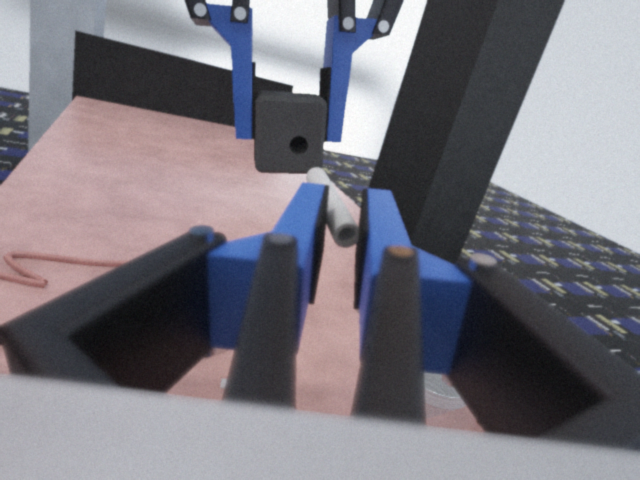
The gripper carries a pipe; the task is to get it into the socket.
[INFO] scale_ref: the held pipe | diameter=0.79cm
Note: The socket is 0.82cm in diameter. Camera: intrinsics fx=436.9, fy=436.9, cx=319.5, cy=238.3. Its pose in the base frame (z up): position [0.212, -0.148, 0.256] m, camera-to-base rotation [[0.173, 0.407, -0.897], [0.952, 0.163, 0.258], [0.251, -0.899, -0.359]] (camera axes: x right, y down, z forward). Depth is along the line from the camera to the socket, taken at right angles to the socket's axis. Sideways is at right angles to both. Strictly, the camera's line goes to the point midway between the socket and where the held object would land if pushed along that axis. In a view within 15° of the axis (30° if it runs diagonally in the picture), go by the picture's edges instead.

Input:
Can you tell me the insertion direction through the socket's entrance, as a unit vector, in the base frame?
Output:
[-1.00, 0.00, 0.02]
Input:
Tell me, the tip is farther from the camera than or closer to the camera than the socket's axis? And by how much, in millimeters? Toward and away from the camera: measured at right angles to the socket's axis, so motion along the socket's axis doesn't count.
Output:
farther, 6 mm
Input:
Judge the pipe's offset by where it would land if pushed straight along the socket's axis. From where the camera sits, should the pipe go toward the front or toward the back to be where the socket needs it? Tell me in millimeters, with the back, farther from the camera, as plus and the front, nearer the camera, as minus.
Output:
-6 mm
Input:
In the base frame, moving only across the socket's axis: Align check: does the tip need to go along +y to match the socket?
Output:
no
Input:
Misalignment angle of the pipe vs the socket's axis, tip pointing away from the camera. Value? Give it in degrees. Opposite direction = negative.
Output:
0
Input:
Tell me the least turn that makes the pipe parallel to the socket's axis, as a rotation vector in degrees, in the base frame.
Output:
[0, 0, 0]
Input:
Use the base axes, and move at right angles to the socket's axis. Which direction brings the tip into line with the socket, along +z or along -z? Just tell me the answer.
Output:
+z
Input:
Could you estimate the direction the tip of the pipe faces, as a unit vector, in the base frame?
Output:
[-1.00, 0.00, 0.02]
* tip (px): (316, 177)
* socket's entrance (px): (298, 145)
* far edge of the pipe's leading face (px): (320, 185)
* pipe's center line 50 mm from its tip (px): (344, 230)
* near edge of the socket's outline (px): (294, 137)
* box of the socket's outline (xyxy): [289, 136, 308, 154]
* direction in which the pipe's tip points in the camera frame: [-0.17, -0.43, 0.89]
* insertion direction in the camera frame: [-0.17, -0.42, 0.89]
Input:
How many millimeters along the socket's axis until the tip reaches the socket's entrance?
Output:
Unclear when looking along the axis: roughly 13 to 33 mm. A look from the side would settle it.
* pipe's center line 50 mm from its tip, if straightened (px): (344, 229)
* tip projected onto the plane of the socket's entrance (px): (305, 158)
